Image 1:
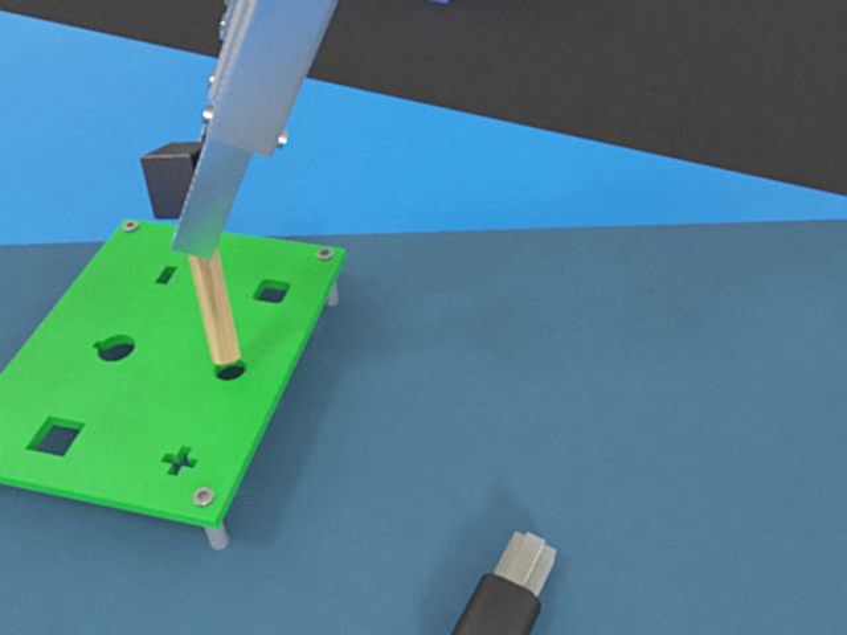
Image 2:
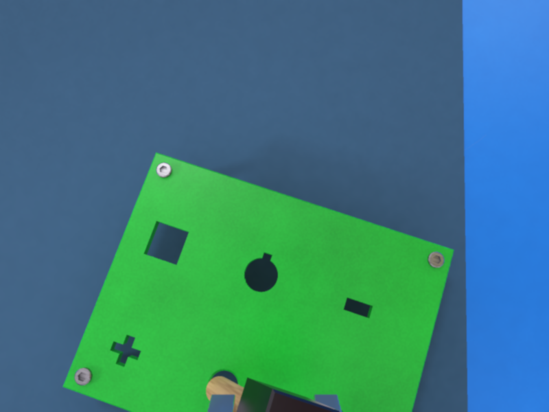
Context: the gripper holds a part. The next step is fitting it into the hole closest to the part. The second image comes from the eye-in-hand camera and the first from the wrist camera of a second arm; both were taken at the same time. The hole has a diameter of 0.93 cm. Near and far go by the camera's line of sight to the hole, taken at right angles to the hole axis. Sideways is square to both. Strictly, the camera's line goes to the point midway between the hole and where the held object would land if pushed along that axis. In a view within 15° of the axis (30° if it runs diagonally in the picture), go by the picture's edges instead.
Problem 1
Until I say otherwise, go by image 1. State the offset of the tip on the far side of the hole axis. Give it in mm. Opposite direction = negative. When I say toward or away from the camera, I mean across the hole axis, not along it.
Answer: -1.0
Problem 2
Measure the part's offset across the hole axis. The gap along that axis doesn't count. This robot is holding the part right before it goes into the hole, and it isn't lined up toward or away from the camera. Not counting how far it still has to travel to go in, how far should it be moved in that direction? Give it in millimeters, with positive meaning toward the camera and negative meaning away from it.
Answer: -1.0 mm
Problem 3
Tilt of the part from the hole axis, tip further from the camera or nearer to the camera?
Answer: nearer
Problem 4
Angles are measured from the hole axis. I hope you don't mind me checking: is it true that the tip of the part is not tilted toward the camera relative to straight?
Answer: No
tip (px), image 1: x=226, y=357
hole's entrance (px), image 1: x=229, y=367
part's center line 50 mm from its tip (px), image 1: x=189, y=194
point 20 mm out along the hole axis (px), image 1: x=216, y=320
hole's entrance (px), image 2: x=223, y=385
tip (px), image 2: x=218, y=389
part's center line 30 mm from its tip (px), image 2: x=246, y=408
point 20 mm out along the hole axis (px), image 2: x=215, y=400
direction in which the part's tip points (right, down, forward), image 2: [-0.35, 0.22, 0.91]
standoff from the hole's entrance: 5.5 mm
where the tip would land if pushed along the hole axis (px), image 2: x=220, y=386
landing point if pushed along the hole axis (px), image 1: x=230, y=370
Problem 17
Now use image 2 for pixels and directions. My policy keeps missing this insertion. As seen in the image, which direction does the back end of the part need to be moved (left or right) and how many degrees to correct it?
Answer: Left, 20 degrees
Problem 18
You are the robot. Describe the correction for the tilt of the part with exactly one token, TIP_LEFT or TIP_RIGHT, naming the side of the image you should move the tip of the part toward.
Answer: TIP_RIGHT
